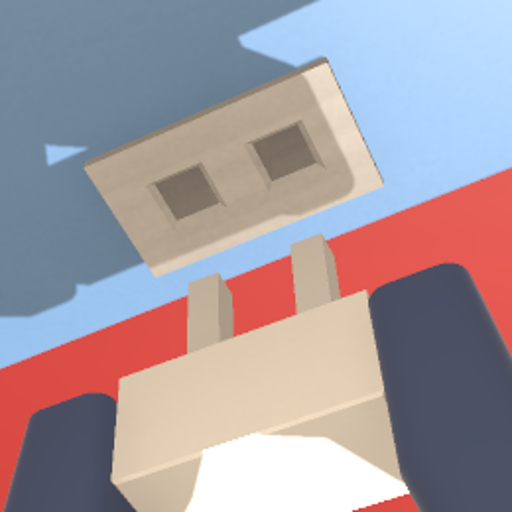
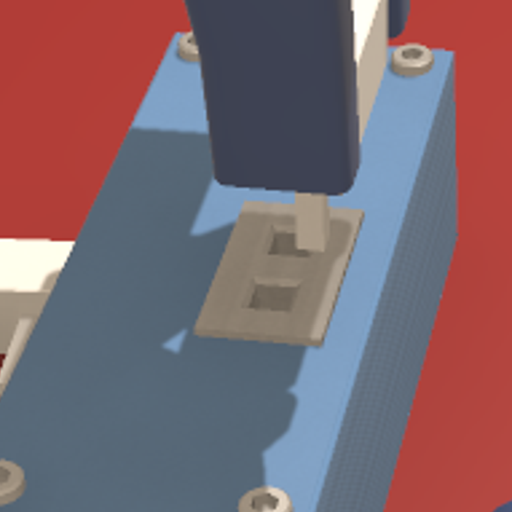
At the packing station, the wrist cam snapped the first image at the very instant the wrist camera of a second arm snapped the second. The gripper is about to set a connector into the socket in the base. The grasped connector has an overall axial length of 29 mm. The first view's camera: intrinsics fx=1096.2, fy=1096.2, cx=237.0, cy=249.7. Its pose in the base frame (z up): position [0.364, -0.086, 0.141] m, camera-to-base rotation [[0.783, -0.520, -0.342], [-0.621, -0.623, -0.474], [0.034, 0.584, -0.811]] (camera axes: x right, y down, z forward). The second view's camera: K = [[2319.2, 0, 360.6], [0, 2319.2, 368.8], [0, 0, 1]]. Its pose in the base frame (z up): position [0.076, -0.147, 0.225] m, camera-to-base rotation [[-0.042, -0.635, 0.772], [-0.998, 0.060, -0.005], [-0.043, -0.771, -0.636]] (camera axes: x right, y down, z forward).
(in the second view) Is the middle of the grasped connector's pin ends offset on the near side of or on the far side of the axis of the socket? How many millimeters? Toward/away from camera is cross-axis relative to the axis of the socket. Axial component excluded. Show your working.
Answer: The second view: tip at (322, 213), socket at (281, 266)
The first view: tip at (260, 270), socket at (235, 177)
Let g be the gap along the axis, d the offset away from the second view's camera, and s the offset to the right in the second view
s ≈ 6.0 mm
In the second view it looks 6.5 mm out along the axis: 0.8 g + 0.6 d - 0.01 s = 6.5
In the first view it looks 10.1 mm out along the axis: 0.53 g - 0.51 d + 0.68 s = 10.1
Solving: g = 9.6 mm, d = -1.8 mm
Answer: Near side, 1.8 mm

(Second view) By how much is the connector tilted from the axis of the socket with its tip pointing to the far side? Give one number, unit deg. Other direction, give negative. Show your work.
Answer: Tip at (322, 213)
10 mm back along its center line: (320, 152)
If it were straight, that would be at (318, 150)
The difference has a component of 1.5 px to the near side
At about 4.37 px/mm, that's 1.5 / 4.37 = 0.3 mm
Its tail end leans asin(0.3 / 10) = 2° that way, so its tip points to the far side
Answer: 2

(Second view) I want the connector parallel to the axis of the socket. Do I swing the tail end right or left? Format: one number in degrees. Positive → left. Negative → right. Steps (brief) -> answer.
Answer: Tip at (322, 213)
10 mm back along its center line: (320, 152)
If it were straight, that would be at (318, 150)
The difference has a component of 2.1 px right
At about 7.76 px/mm, that's 2.1 / 7.76 = 0.3 mm
Its tail end leans asin(0.3 / 10) = 2° that way, so its tip points left
Answer: 2

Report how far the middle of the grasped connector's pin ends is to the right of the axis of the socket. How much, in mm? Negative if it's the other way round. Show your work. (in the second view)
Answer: Tip at (322, 213), socket at (281, 266)
Gap along the axis ≈ 9.6 mm
Pushed straight in, it lands at (326, 272)
Its miss has a component of 44.5 px right
Scale that way ≈ 7.43 px/mm
Offset = 44.5 / 7.43 = 6.0 mm
Answer: 6.0
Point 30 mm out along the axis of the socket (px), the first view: (246, 355)
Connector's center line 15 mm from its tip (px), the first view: (267, 368)
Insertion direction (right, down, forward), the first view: [-0.03, -0.58, 0.81]
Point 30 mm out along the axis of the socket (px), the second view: (266, 77)
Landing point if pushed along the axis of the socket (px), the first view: (256, 220)

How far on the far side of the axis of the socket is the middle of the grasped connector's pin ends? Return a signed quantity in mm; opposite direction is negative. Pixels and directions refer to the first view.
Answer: 6.0

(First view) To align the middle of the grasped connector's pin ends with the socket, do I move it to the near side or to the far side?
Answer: Near side

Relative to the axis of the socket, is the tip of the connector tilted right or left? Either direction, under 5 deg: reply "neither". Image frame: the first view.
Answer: neither
